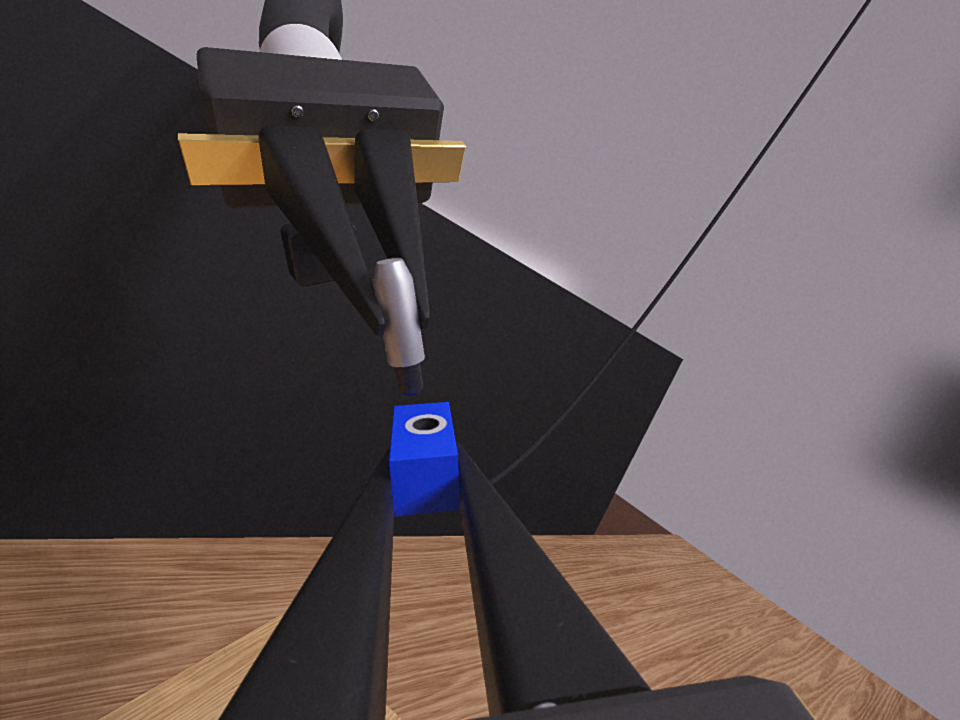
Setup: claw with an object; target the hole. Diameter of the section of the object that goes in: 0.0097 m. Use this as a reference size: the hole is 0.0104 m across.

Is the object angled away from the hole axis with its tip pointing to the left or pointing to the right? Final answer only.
right
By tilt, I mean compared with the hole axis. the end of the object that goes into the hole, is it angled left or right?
right
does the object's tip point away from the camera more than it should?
yes
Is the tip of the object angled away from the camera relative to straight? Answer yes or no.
yes
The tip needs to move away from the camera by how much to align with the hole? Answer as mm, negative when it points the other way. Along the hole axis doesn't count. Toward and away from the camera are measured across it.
-13
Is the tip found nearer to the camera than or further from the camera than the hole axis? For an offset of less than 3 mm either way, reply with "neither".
further
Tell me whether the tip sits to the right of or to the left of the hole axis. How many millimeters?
left, 5 mm
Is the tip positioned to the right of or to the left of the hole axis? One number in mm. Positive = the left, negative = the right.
5
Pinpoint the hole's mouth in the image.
[426, 424]
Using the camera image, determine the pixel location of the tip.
[411, 391]
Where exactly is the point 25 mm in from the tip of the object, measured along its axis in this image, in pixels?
[401, 332]
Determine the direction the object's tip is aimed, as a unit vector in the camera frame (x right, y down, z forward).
[0.09, 0.92, 0.38]
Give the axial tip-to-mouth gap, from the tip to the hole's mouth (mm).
8 mm
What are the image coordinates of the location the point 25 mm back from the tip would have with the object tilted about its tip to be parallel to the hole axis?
[407, 331]
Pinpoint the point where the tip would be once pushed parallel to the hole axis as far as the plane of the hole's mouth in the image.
[413, 409]
